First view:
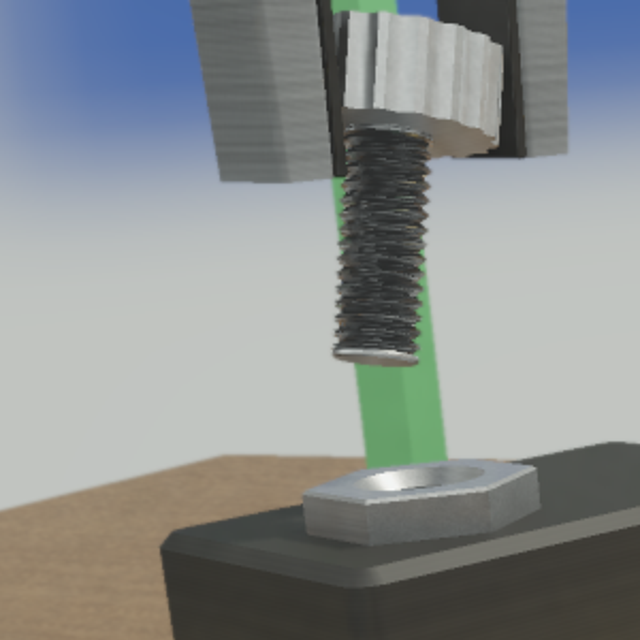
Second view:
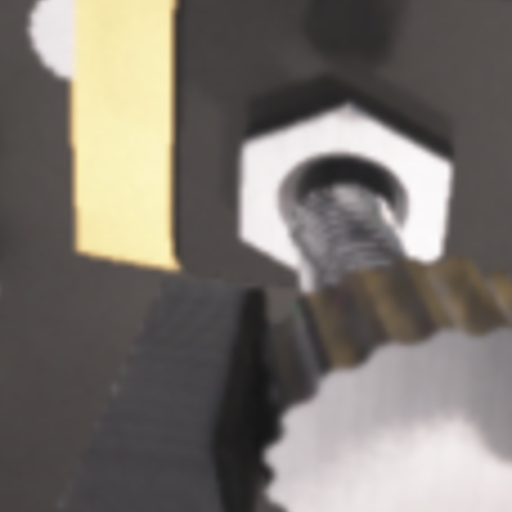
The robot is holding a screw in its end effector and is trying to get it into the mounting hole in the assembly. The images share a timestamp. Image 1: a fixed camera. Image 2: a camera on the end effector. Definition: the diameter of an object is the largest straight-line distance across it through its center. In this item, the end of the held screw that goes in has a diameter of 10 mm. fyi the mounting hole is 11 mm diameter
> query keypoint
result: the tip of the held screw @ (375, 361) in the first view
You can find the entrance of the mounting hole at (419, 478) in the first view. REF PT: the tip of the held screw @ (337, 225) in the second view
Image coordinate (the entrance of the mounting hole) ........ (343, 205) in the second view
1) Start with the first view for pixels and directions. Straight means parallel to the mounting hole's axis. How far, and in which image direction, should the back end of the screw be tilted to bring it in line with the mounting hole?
10° to the left
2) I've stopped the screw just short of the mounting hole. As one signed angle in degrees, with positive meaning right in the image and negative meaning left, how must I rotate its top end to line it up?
-10°
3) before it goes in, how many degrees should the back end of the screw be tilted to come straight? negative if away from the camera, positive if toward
+12°
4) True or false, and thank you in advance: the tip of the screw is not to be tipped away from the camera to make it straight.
False
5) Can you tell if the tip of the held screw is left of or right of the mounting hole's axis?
Left
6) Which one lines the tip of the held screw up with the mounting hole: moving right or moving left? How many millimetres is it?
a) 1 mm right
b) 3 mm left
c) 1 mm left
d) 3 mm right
d
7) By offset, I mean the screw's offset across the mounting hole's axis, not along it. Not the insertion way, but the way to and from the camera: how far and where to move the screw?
5 mm closer to the camera
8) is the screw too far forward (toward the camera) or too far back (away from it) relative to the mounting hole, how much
too far back, 5 mm
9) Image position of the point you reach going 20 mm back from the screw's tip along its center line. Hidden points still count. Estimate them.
(386, 177)
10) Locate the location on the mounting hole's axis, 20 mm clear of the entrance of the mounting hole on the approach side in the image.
(397, 292)
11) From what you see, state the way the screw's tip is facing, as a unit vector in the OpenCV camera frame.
[-0.07, 1.00, 0.06]
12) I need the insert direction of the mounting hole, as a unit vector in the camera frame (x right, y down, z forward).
[0.08, 0.95, 0.29]
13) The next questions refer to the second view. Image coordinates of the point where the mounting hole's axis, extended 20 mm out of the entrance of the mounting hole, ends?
(329, 317)
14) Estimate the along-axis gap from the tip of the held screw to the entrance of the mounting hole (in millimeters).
13
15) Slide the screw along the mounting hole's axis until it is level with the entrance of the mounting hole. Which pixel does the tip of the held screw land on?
(345, 160)
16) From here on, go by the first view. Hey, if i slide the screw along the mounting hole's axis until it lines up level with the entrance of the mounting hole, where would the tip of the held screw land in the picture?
(389, 474)
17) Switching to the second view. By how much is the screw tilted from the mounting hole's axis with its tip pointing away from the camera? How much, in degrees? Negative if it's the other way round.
6
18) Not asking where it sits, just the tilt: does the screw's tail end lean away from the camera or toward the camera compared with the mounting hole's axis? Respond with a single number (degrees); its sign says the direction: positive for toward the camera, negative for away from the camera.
6
